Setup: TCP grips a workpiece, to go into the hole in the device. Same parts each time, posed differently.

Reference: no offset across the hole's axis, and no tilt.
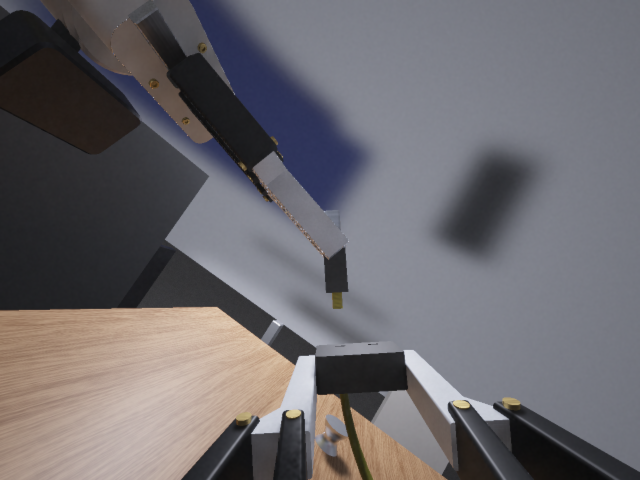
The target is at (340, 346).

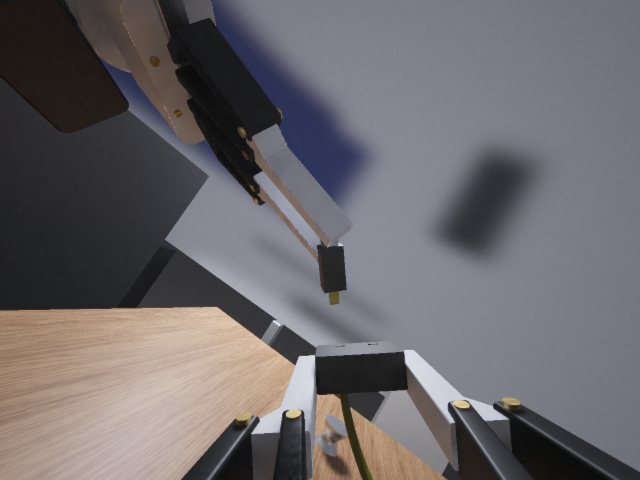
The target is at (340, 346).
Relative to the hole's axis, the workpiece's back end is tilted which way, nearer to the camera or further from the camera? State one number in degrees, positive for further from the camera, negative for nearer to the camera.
-19

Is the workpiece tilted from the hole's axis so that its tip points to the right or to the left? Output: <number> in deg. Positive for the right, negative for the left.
1

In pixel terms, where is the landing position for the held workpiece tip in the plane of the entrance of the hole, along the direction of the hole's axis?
(337, 346)

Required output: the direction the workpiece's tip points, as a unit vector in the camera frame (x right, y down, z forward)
[0.09, 0.98, 0.19]

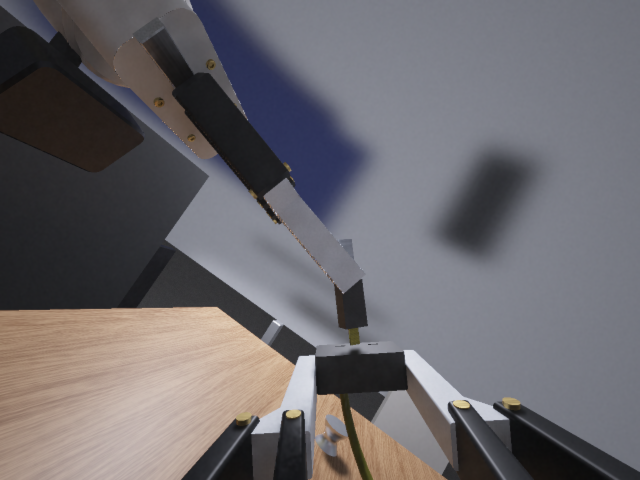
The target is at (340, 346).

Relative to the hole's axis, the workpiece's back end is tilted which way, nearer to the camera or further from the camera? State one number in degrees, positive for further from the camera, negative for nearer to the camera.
0

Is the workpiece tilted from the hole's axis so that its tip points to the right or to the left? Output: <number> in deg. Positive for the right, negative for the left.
3

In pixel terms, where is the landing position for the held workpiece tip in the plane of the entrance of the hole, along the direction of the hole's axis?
(355, 348)

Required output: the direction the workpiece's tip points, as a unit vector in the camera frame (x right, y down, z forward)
[0.10, 0.98, -0.14]

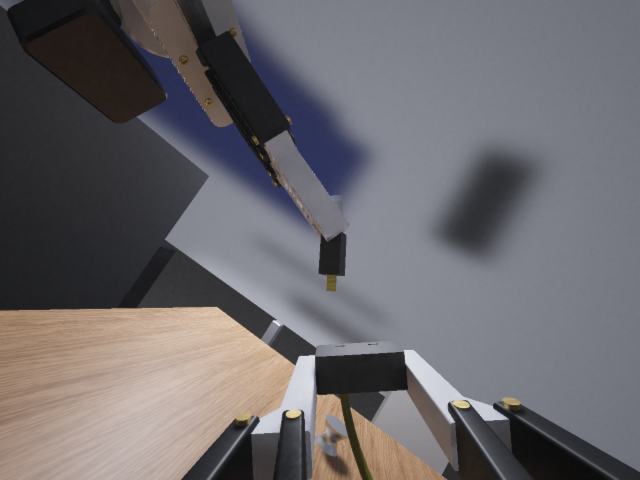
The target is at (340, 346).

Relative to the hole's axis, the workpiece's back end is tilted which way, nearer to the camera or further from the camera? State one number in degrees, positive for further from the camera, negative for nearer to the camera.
3

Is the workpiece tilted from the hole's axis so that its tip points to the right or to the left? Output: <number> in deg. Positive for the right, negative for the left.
-7

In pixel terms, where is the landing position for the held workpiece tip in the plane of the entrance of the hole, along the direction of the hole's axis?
(334, 346)

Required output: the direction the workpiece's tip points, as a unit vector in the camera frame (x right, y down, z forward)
[-0.06, 0.98, -0.20]

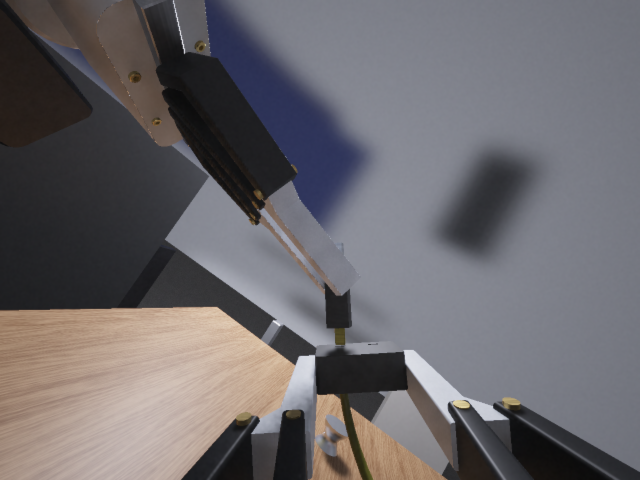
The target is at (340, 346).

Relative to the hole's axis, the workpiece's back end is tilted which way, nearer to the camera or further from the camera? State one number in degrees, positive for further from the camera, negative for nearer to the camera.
3

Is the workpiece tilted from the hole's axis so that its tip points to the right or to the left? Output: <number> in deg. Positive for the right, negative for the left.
-1

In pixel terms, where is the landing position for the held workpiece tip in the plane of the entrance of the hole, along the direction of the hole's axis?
(340, 346)

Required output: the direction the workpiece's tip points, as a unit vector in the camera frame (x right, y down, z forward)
[0.04, 0.98, -0.20]

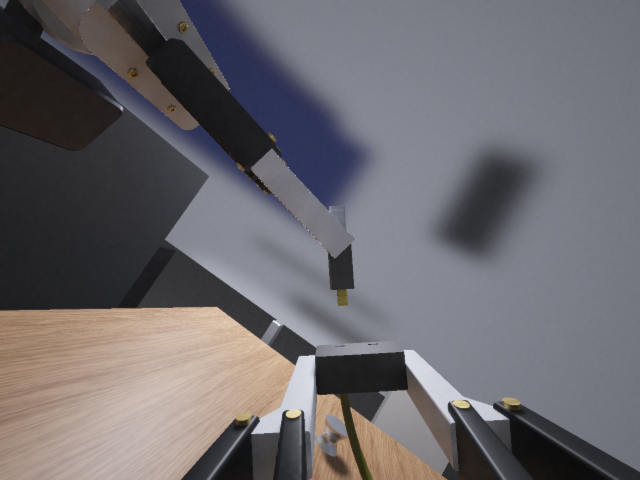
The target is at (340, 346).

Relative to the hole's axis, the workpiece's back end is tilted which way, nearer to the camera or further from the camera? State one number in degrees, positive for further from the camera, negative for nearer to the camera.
-2

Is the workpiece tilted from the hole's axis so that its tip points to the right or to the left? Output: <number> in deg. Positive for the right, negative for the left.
0

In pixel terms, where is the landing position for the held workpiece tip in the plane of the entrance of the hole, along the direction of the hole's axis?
(345, 346)

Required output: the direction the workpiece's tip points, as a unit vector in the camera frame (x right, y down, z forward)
[0.06, 0.99, -0.11]
